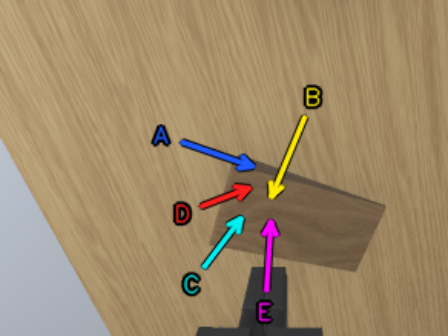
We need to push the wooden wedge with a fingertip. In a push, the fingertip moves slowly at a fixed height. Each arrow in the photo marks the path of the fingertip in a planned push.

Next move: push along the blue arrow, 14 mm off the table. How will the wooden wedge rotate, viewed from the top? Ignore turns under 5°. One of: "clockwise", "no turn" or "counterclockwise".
clockwise
